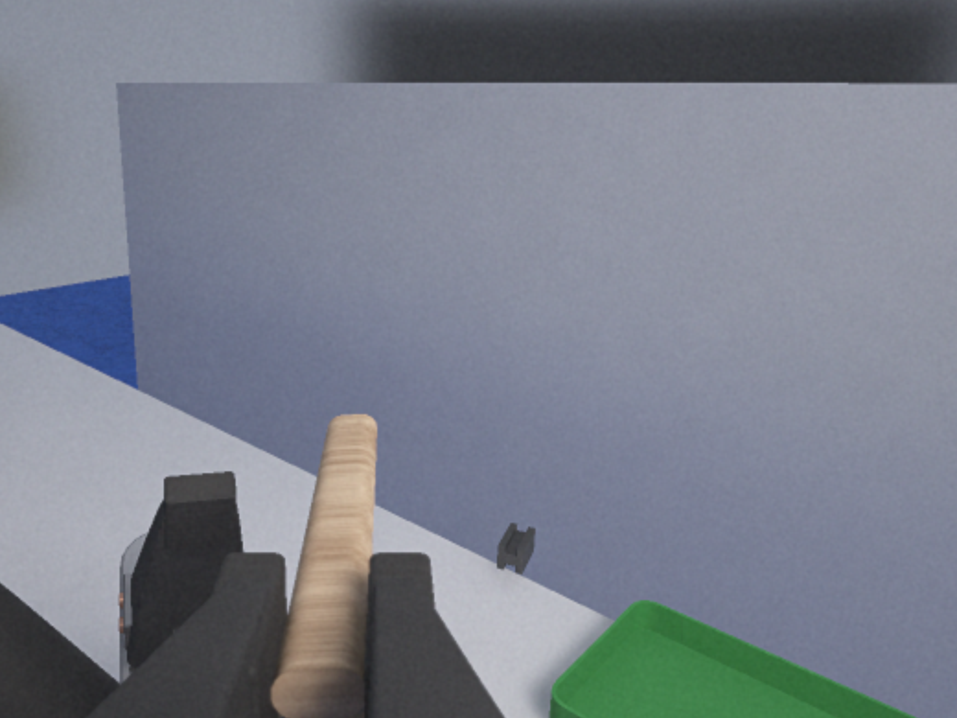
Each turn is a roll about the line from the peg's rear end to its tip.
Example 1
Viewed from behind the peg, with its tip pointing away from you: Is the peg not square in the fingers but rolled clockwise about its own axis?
no

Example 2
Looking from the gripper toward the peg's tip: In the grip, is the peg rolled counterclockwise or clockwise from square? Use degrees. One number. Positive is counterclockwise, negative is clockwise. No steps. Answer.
4
